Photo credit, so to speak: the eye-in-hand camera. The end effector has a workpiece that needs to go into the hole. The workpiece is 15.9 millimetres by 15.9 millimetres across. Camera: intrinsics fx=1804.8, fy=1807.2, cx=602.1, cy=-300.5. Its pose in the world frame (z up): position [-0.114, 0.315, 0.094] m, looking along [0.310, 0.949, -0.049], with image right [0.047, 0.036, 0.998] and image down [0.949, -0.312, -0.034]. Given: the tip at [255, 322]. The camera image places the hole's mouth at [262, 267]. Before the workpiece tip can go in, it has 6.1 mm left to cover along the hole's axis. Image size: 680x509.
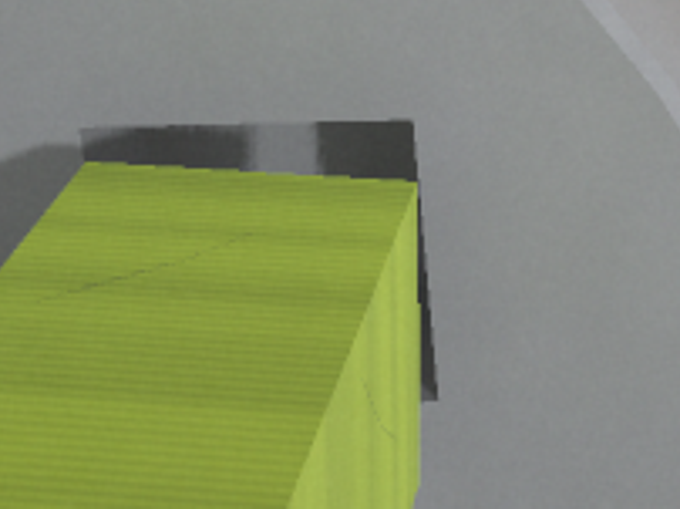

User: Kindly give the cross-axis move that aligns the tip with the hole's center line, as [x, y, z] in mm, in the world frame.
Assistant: [1.3, 0.0, -1.1]
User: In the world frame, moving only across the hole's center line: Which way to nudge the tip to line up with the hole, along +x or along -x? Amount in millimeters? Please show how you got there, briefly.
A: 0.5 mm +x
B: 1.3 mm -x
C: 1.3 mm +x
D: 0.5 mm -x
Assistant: Move right ≈ -0.5 mm, along [0.38, 0.00, 0.93]
Move farther from the camera ≈ 1.6 mm, along [0.93, 0.00, -0.38]
x: -0.5 × 0.38 + 1.6 × 0.93 = 1.3 mm
Answer: C
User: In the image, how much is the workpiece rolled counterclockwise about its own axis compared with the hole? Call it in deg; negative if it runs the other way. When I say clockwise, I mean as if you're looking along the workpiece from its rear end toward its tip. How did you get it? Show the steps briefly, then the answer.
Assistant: Across its tip, its midline runs from [94, 311] to [419, 333]
Matched to the hole, that would run from [95, 320] to [419, 324]
So it's rolled about 3° clockwise
Answer: -3
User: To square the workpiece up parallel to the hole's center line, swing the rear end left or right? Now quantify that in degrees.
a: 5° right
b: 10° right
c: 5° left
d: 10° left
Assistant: a
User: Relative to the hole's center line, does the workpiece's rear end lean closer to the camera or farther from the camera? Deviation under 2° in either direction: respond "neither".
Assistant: closer
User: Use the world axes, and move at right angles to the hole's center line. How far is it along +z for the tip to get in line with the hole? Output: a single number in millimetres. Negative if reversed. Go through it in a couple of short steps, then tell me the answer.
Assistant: Move right ≈ -0.5 mm, along [0.38, 0.00, 0.93]
Move farther from the camera ≈ 1.6 mm, along [0.93, 0.00, -0.38]
z: -0.5 × 0.93 + 1.6 × -0.38 = -1.1 mm
Answer: -1.1
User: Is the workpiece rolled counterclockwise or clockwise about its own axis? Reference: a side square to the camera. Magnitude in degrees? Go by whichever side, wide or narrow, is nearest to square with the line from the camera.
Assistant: counterclockwise, 25°
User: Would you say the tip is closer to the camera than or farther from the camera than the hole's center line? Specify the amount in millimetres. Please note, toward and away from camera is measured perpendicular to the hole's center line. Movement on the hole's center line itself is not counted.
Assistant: closer, 1.6 mm
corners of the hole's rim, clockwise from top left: [78, 127], [412, 119], [438, 401], [122, 406]
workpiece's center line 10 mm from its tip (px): [191, 450]
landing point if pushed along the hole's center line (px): [281, 246]
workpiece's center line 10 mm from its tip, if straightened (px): [204, 471]
